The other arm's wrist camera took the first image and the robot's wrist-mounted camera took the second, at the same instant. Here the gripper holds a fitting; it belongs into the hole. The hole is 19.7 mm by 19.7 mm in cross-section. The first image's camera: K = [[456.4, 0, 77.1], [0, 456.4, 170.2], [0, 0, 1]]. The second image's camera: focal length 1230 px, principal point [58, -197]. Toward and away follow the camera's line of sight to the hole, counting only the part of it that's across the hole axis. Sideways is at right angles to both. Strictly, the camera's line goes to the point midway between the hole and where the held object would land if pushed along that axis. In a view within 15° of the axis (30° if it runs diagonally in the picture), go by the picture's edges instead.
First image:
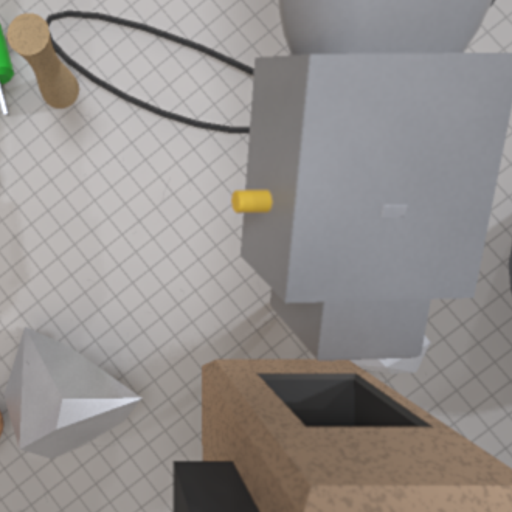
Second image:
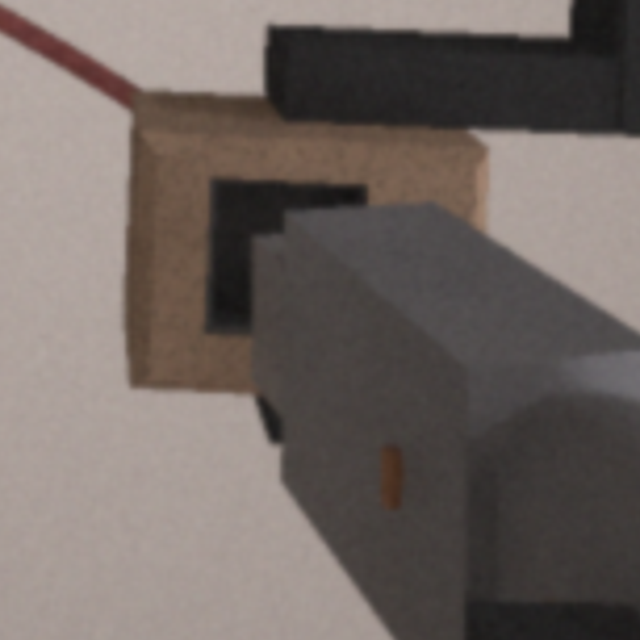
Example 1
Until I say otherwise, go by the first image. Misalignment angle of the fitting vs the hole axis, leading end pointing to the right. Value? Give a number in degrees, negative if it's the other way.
-6
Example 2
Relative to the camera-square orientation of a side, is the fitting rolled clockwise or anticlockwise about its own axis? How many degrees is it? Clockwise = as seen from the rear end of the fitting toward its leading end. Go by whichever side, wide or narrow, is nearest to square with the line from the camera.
34 degrees anticlockwise
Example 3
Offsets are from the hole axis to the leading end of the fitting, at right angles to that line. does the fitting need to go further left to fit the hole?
yes
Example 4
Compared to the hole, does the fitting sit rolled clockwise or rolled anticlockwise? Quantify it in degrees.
2 degrees anticlockwise
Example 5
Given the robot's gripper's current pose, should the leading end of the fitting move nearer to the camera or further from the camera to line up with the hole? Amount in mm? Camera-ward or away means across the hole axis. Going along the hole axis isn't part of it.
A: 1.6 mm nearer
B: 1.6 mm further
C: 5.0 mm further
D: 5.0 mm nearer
B
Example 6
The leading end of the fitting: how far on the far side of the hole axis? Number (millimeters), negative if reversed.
-1.6
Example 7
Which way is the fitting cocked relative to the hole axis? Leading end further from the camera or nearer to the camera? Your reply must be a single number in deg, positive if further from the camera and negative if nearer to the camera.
12
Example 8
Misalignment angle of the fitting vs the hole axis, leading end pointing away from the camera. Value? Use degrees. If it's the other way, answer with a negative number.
12
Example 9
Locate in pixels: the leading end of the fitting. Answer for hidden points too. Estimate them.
[337, 331]
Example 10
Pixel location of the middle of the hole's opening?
[333, 396]
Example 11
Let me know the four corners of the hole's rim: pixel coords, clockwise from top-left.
[262, 374], [353, 374], [423, 424], [308, 424]
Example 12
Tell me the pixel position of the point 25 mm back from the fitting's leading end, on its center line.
[353, 204]
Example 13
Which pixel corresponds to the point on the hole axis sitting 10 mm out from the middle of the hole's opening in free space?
[333, 344]
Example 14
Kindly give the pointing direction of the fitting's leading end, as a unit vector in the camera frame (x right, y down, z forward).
[0.01, 0.98, 0.22]
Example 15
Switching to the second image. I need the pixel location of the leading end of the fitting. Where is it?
[316, 299]
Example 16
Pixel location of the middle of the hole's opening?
[285, 259]
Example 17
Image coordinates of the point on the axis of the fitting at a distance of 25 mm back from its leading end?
[415, 395]
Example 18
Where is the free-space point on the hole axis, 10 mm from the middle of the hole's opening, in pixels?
[298, 288]
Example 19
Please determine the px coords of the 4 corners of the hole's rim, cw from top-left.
[217, 184], [360, 191], [354, 335], [211, 328]
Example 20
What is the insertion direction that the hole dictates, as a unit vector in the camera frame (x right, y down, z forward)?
[0.02, 0.00, 1.00]
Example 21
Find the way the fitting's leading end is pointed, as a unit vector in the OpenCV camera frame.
[-0.22, -0.01, 0.98]
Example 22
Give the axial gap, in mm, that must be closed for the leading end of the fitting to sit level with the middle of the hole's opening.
13.1 mm
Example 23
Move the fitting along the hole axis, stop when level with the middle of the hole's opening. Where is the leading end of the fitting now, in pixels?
[298, 261]
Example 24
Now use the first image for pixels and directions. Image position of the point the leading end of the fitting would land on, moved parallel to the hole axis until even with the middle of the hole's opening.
[338, 401]
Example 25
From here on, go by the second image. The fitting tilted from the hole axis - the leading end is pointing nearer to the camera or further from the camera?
Nearer
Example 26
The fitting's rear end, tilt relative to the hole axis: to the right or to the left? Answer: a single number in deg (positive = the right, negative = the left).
12
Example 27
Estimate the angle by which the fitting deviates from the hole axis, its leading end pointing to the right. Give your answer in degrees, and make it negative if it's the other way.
-12
